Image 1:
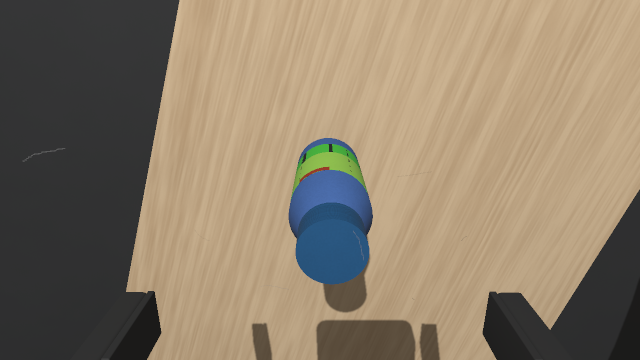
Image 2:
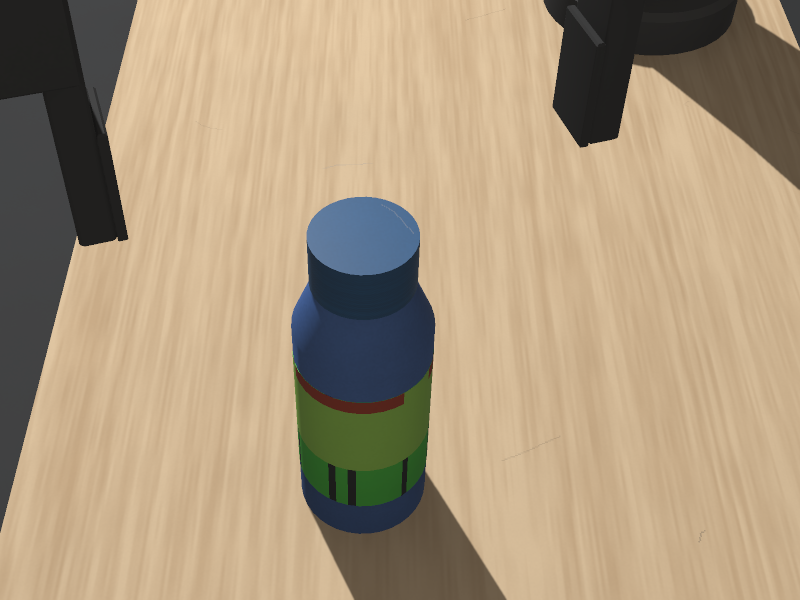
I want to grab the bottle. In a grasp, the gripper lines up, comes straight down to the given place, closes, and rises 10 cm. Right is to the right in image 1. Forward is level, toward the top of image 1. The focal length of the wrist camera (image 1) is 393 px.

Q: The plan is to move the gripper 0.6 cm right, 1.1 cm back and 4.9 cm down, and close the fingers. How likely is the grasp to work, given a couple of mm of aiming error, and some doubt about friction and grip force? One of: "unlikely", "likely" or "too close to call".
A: unlikely

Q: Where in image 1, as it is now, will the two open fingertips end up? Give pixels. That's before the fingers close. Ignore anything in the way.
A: [218, 261] and [452, 261]
